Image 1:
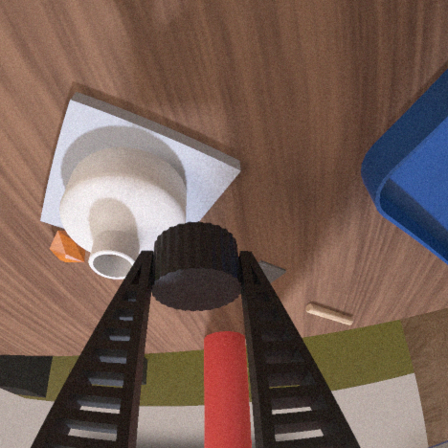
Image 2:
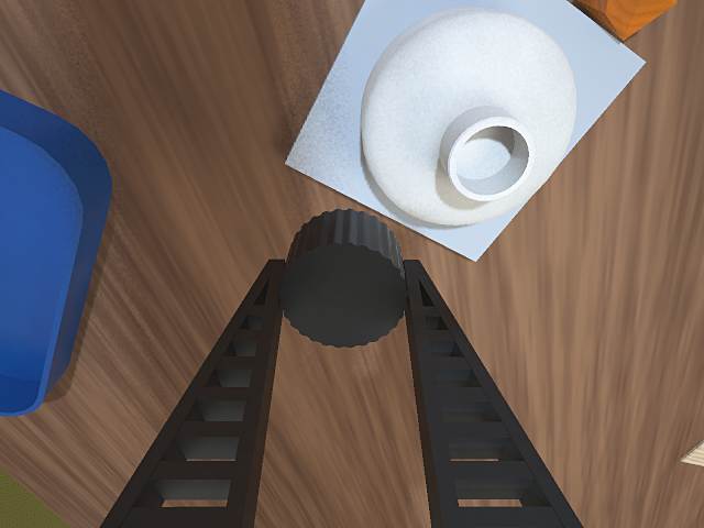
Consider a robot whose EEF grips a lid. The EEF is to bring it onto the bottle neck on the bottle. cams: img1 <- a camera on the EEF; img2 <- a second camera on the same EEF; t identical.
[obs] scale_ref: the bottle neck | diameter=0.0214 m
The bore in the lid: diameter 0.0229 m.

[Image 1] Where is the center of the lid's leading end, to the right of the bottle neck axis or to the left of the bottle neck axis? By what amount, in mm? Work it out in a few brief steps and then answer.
Leading end at (195, 248), bottle neck at (112, 266)
Gap along the axis ≈ 8.4 mm
Pushed straight on, it lands at (195, 230)
Its miss has a component of 78.2 px right
Scale that way ≈ 2.54 px/mm
Offset = 78.2 / 2.54 = 30.8 mm
Answer: 30.8 mm right
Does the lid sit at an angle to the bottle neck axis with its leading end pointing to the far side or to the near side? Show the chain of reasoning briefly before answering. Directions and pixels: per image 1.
If it were straight, the lid would be seen about 52° from end-on
It's seen about 54° from end-on
Its rear end leans 54 - 52 = 2° to the far side, so its leading end points to the near side
Answer: near side
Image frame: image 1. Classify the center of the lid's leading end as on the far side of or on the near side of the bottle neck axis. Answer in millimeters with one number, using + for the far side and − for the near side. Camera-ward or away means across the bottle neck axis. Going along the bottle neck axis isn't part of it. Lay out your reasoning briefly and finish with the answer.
Image 1: leading end at (195, 248), bottle neck at (112, 266)
Image 2: leading end at (345, 260), bottle neck at (492, 162)
Let g be the gap along the axis, d the offset away from image 1's camera, and s the offset to the right in image 1
s ≈ 30.7 mm
In image 1 it looks -11.1 mm out along the axis: 0.84 g + 0.54 d - 0.07 s = -11.1
In image 2 it looks -41.6 mm across the axis (right is positive): 0.82 d - 0.57 s = -41.6
Solving: g = 8.2 mm, d = -29.4 mm
Answer: -29.4
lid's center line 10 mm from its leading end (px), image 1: (196, 273)
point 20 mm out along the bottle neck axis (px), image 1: (105, 307)
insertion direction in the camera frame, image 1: [0.00, -0.80, 0.60]
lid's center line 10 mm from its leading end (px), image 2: (344, 281)
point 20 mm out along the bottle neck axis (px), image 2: (519, 196)
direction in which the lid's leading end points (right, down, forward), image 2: [0.02, -0.52, 0.86]
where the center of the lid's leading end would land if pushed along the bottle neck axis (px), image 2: (345, 243)
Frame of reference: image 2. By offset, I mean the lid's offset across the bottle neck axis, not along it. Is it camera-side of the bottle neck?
No.
